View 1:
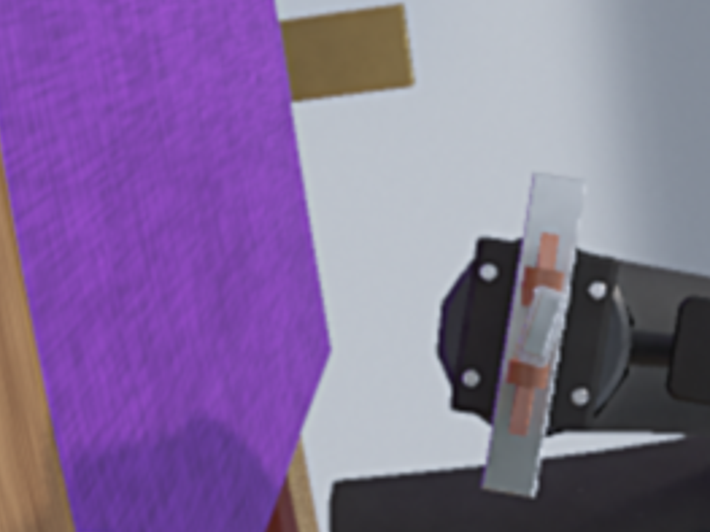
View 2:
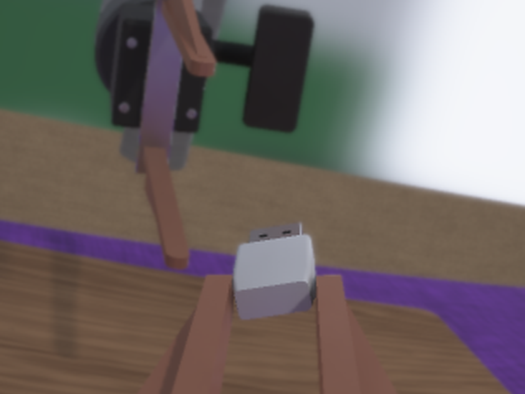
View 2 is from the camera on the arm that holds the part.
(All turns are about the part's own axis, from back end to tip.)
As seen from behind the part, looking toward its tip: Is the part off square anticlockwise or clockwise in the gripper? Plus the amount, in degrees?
Anticlockwise, 10°
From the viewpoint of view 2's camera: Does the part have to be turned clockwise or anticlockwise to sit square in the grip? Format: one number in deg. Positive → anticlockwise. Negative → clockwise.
-10
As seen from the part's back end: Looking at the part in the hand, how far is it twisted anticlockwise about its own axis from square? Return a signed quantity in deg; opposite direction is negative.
+10
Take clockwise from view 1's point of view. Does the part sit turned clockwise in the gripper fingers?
Yes
